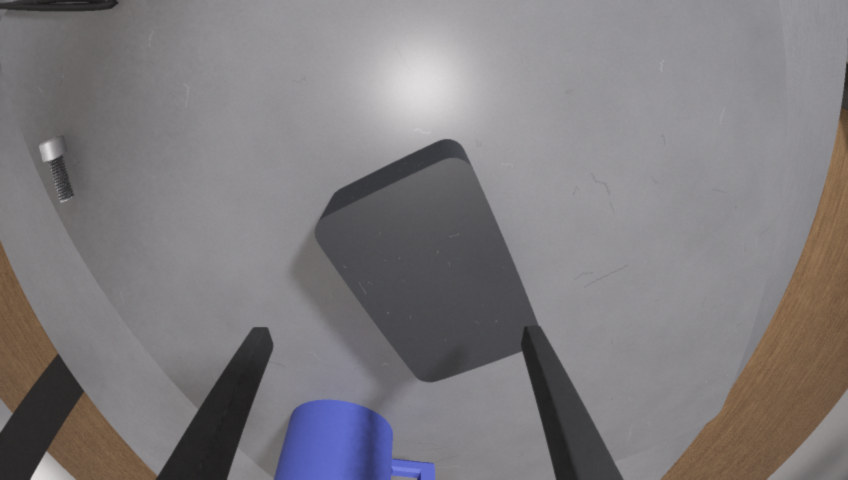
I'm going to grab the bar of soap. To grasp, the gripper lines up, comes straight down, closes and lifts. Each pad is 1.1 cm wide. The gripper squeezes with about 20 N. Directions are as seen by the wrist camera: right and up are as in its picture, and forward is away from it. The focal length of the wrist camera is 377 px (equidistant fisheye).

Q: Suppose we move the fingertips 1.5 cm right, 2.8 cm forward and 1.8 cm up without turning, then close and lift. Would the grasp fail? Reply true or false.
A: false

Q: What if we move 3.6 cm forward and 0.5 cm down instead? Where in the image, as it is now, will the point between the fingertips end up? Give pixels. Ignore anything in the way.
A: (400, 329)

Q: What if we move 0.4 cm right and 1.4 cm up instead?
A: (404, 296)

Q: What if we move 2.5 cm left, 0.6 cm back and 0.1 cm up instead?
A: (313, 338)

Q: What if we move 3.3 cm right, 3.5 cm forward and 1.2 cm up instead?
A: (480, 288)

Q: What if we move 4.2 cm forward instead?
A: (401, 314)

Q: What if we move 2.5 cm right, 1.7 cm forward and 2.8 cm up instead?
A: (464, 251)

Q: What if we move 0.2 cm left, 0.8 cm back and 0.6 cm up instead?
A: (383, 328)

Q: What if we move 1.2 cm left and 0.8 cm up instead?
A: (358, 315)
